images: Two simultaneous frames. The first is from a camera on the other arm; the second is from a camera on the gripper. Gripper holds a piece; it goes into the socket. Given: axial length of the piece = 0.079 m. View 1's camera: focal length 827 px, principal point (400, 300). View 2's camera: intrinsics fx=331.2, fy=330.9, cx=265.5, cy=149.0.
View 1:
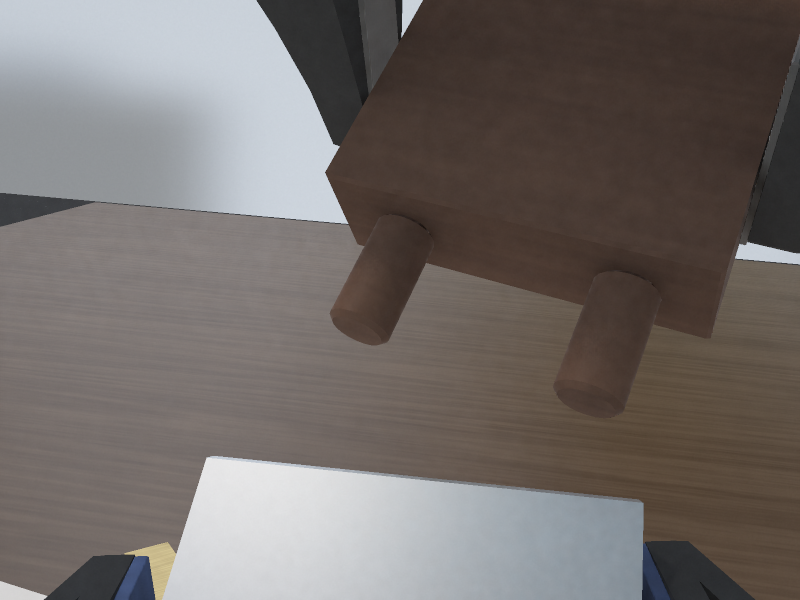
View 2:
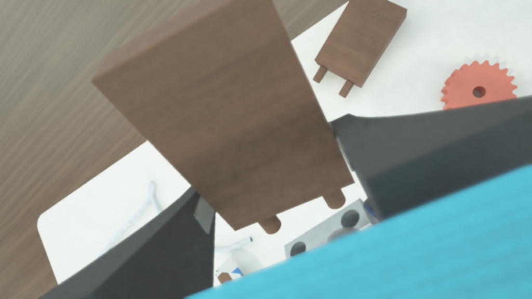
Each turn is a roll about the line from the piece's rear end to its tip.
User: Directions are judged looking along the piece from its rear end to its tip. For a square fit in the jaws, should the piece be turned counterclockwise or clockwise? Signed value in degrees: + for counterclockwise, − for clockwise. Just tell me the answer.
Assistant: 0.9
